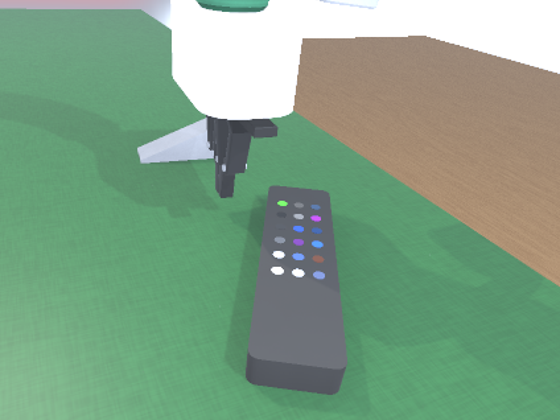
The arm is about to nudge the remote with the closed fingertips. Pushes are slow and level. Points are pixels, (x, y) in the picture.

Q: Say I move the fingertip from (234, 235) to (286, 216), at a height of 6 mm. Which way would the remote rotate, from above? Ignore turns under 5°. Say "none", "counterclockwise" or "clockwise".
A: clockwise
